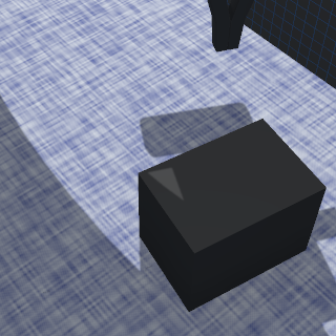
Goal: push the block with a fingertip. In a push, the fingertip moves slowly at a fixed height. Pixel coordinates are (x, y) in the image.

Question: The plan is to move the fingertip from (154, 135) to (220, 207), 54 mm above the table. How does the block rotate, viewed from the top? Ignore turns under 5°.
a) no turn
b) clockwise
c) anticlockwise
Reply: c
